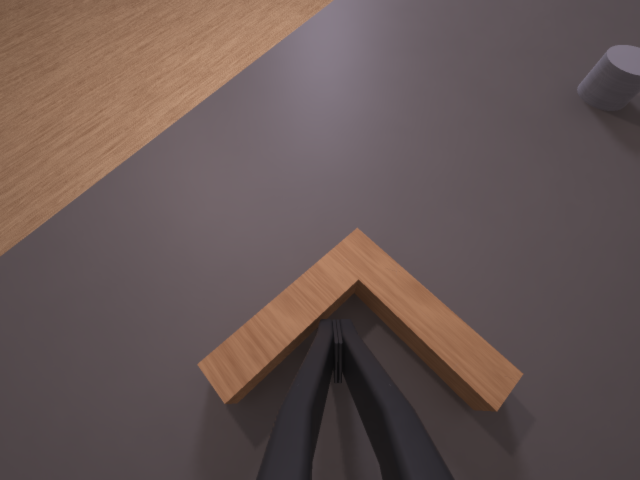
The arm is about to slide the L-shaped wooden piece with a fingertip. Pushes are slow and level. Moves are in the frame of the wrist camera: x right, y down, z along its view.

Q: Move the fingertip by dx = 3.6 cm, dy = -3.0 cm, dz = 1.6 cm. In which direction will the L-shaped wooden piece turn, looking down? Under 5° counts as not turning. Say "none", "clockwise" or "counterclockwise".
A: none

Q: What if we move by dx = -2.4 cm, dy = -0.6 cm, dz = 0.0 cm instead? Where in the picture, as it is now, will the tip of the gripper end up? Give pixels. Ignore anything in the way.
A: (294, 327)
